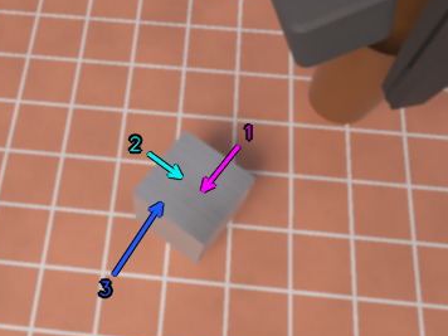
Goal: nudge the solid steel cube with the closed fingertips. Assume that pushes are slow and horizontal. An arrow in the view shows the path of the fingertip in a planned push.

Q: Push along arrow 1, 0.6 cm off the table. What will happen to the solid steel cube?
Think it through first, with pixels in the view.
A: The push goes from [237, 147] to [203, 190].
In the view, it goes mostly down.
The center of mass is at [191, 199]. Projected to the push's height, it's at [189, 209].
The push's line passes through the center of mass.
Pushing down, through the center of mass, slides it with almost no turn.
Answer: It slides along with almost no turn.
